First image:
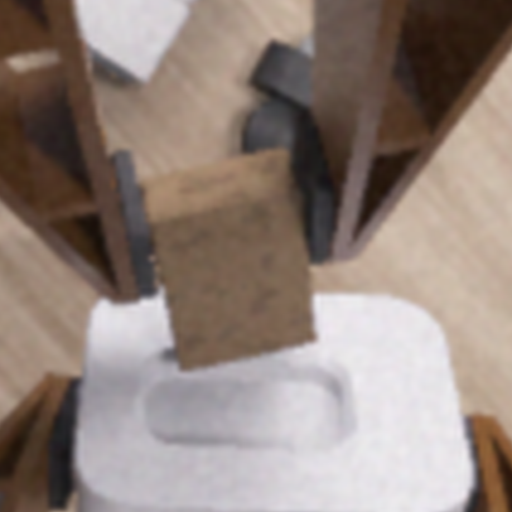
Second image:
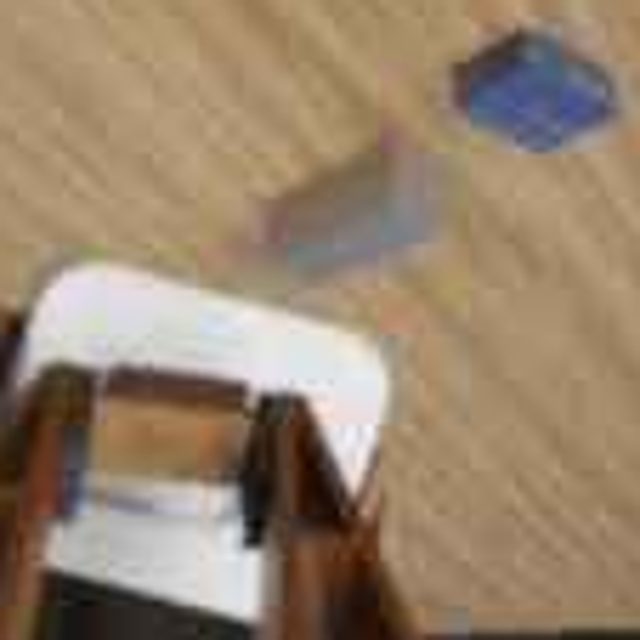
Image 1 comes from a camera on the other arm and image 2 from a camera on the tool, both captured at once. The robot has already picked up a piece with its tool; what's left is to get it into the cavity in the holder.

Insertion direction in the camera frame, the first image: [-0.03, 0.74, 0.67]
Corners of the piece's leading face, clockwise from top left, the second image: [116, 365], [248, 383], [240, 440], [109, 421]
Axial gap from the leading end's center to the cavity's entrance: 2.8 mm
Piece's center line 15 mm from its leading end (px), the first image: [227, 241]
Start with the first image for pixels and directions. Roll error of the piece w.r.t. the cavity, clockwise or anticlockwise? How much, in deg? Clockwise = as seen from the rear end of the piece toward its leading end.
10° anticlockwise
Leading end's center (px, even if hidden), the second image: [178, 402]
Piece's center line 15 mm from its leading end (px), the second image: [171, 427]
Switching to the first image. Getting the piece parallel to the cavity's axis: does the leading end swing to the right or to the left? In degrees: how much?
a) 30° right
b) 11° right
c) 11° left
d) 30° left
c
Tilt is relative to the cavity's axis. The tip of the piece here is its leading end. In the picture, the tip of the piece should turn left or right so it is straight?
left
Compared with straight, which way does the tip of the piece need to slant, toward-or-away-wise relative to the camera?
Toward the camera
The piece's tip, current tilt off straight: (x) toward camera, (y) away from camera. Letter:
y
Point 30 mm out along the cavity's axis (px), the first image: [267, 180]
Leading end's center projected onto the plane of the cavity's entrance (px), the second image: [174, 398]
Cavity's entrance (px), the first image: [245, 397]
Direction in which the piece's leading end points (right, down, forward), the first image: [0.17, 0.71, 0.68]
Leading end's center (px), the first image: [244, 339]
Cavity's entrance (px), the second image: [159, 453]
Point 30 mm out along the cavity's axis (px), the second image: [200, 523]
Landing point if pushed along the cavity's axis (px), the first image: [242, 357]
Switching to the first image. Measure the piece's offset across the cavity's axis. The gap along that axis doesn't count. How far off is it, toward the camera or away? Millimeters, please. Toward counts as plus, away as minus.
-7.0 mm
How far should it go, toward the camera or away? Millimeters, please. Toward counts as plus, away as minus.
+7.0 mm
